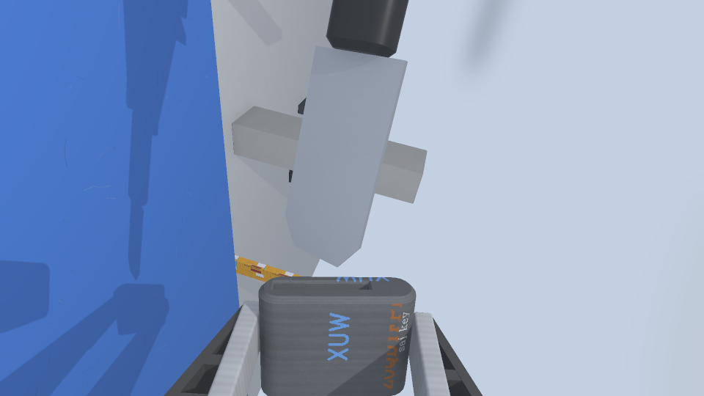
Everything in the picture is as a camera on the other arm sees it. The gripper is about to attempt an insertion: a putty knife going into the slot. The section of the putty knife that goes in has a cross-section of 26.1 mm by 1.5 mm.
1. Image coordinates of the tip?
(315, 255)

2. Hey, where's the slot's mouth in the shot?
(321, 284)

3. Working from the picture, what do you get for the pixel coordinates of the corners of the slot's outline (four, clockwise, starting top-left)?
(274, 281), (367, 281), (369, 288), (273, 287)

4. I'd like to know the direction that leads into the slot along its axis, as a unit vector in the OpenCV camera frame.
[-0.06, 0.95, 0.30]

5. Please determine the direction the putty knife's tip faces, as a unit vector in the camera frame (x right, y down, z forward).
[-0.22, 0.94, 0.27]

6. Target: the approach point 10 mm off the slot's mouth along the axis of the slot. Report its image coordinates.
(322, 254)

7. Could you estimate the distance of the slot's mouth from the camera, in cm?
10.9 cm

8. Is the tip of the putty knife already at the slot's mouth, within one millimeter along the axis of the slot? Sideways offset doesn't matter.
no

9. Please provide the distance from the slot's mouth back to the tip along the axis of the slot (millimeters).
9.6 mm

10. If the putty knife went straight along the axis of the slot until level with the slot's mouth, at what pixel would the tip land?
(314, 284)

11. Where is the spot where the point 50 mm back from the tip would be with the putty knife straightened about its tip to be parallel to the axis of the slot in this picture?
(320, 74)

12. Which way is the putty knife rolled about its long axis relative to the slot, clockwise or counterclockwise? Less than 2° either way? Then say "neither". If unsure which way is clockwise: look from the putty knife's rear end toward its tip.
clockwise

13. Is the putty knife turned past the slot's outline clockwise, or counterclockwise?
clockwise

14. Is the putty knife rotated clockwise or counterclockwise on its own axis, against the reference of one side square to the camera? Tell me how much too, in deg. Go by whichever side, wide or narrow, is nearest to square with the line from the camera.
clockwise, 32°

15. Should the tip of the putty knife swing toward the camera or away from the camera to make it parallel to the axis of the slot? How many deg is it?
0°

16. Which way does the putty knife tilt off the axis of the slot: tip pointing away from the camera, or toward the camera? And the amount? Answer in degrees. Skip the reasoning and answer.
0°

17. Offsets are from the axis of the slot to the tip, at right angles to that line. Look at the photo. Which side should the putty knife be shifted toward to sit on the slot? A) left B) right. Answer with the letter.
B

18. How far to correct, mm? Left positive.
-2.1 mm

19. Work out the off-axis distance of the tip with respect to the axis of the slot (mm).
2.1 mm
